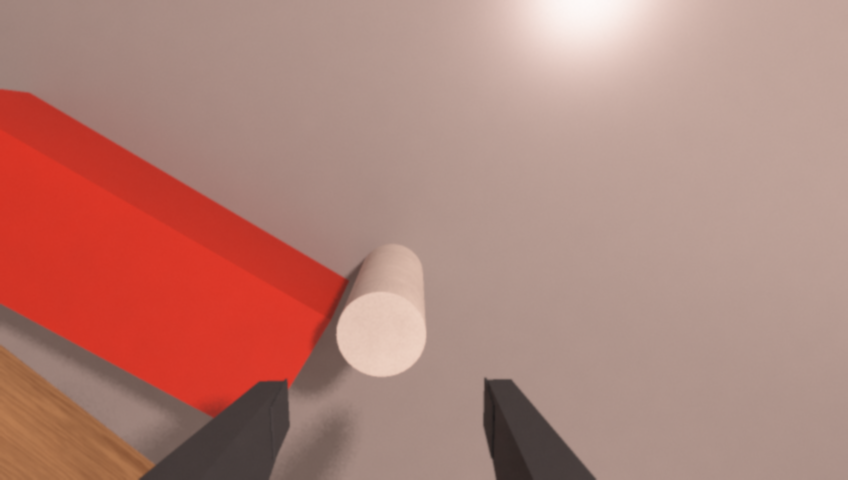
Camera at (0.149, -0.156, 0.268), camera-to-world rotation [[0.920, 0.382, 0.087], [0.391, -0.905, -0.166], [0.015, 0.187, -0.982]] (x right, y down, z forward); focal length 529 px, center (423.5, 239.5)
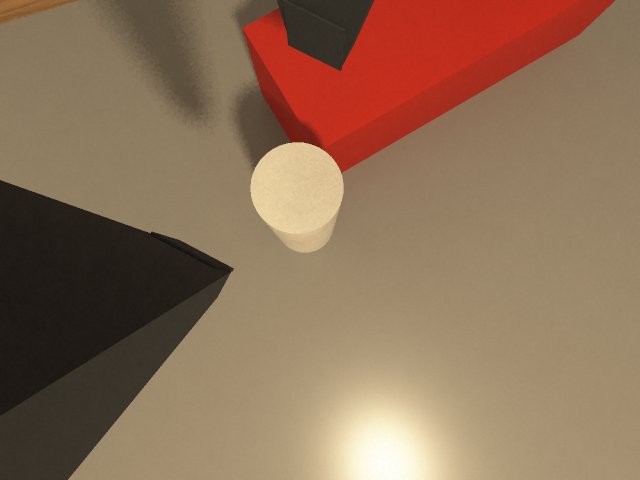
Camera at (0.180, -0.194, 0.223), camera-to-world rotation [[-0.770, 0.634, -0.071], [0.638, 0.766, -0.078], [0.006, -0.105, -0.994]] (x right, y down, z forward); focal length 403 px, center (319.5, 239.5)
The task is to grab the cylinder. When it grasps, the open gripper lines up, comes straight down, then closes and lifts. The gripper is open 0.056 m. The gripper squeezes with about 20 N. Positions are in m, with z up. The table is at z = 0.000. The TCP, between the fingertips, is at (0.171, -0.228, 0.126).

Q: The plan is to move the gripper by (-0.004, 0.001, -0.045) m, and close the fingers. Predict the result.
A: It's held firmly, and lifts cleanly.
